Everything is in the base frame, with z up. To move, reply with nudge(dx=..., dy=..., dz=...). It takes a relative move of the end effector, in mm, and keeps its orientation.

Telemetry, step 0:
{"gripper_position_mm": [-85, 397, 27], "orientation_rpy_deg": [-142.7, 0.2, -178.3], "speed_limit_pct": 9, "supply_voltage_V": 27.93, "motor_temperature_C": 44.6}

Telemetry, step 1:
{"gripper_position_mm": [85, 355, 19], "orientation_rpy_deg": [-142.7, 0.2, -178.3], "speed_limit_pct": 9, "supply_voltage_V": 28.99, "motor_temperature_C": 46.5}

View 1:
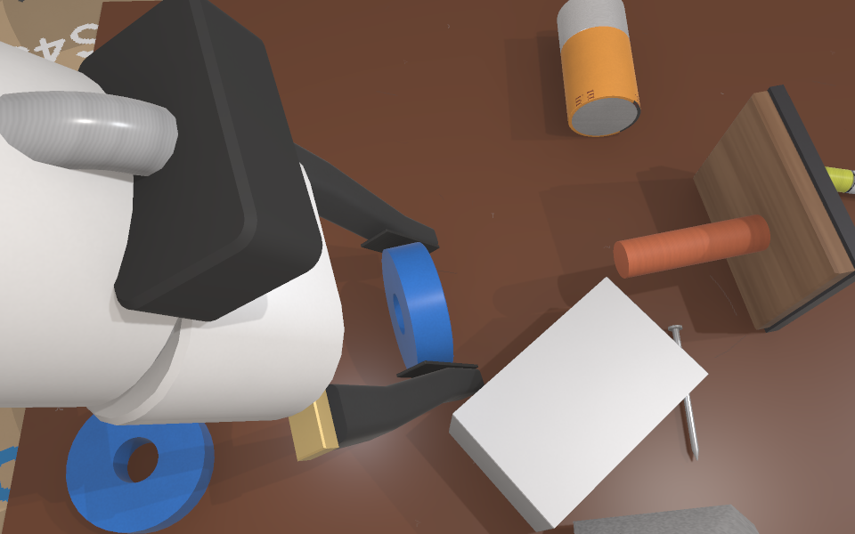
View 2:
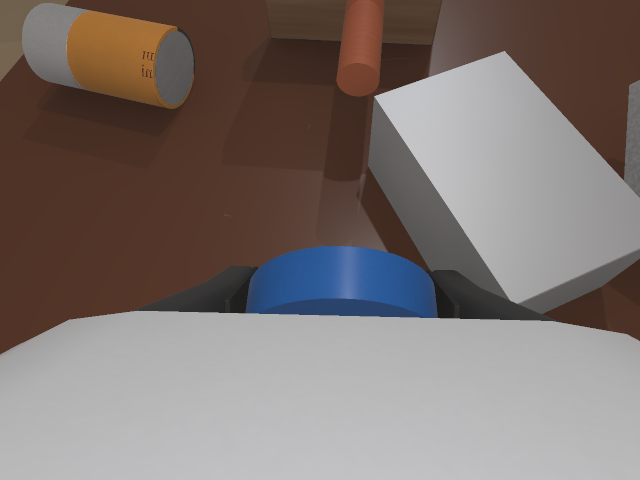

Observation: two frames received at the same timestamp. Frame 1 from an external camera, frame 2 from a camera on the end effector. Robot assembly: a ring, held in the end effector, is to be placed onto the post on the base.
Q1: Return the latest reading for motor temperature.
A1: 46.5 C
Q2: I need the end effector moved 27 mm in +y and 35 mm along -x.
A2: nudge(dx=-35, dy=27, dz=0)
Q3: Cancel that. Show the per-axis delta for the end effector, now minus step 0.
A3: [170, -42, -8]
